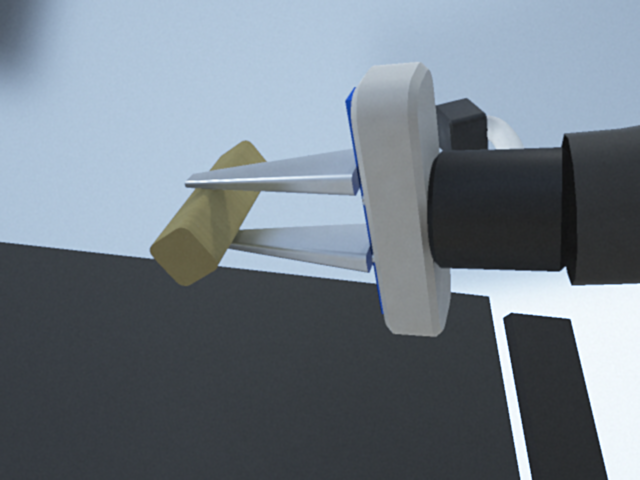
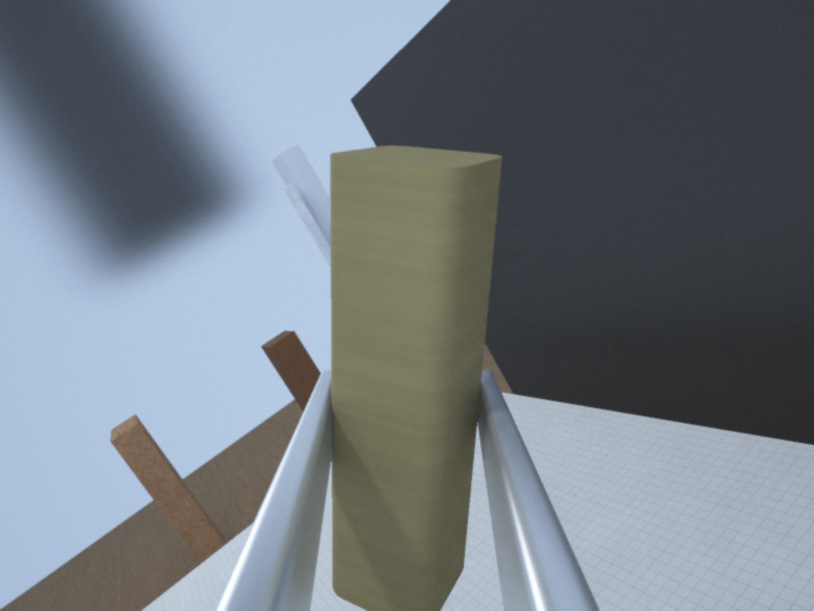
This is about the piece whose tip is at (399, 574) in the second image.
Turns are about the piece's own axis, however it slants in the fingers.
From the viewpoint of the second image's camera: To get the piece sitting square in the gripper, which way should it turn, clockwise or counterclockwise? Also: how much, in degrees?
counterclockwise, 27.1 degrees
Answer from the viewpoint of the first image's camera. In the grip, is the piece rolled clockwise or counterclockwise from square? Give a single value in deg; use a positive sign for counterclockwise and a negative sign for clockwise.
+27.1
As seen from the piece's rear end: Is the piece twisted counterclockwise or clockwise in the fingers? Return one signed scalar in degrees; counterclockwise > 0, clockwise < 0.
-27.1
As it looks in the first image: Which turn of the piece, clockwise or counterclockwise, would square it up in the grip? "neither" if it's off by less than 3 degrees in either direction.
clockwise
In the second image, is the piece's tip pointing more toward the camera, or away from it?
away
